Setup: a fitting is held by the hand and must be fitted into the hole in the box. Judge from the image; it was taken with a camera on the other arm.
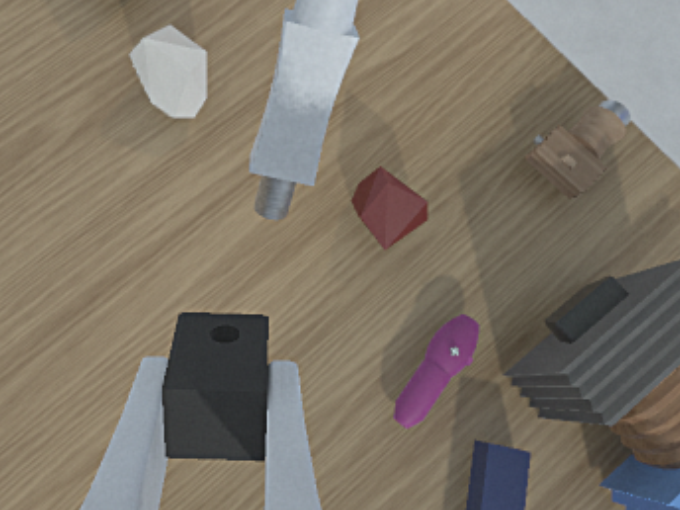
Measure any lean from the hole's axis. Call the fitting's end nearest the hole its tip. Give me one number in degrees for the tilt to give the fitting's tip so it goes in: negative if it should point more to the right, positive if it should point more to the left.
-11°

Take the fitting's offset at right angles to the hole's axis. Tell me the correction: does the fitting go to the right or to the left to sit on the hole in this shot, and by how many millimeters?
To the left, 6.4 millimeters

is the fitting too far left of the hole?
no

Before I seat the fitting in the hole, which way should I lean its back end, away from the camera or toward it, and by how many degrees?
Away from the camera, by 6 degrees.

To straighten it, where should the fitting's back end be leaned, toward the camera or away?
It should be leaned away from the camera.

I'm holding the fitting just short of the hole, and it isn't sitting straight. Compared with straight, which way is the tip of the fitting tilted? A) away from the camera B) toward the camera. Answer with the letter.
A

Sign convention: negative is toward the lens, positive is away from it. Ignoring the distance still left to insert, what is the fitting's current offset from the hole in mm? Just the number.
-14.9

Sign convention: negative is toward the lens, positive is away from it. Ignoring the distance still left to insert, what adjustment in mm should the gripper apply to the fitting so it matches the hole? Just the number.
14.9
